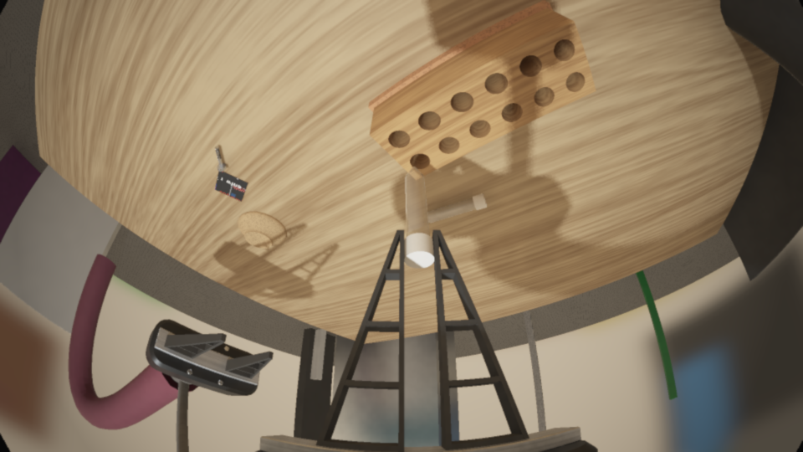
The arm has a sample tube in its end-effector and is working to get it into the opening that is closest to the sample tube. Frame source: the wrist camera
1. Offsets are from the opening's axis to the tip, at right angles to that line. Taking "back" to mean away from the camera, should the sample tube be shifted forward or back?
back

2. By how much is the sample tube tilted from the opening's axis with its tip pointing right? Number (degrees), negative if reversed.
-1

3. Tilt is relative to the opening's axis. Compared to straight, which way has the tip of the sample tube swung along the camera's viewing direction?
Away from the camera

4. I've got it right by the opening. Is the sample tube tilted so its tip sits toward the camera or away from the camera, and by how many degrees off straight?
Tip away from the camera, 4°
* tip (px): (414, 168)
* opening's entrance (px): (420, 161)
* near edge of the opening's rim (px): (419, 153)
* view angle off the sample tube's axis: 37°
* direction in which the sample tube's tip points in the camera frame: [-0.01, -0.75, 0.67]
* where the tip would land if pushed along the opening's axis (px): (413, 159)
